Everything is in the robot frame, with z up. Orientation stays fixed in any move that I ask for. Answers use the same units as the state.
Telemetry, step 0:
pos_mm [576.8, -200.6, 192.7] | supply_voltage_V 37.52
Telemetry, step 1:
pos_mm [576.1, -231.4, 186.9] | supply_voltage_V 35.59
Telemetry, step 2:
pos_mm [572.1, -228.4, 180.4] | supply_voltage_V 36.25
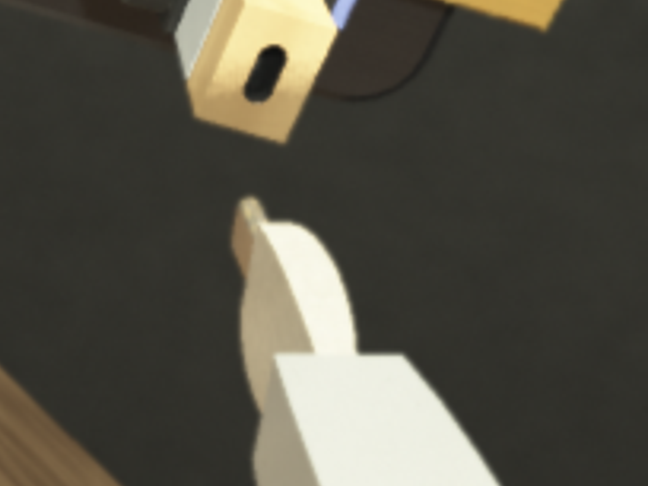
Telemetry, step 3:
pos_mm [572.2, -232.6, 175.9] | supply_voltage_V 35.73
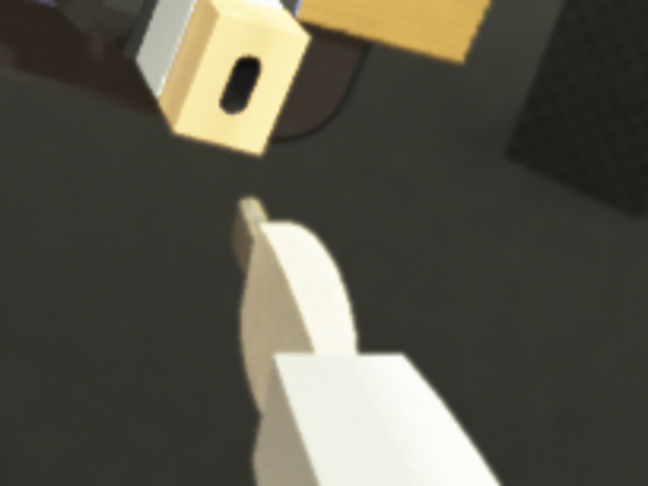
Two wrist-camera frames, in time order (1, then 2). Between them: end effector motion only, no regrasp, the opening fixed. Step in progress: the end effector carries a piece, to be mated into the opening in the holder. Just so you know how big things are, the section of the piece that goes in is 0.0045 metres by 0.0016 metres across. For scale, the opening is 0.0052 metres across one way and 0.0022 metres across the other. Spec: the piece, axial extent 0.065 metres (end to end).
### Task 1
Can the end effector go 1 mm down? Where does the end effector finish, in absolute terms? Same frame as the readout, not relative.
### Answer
[572.2, -232.6, 174.9]
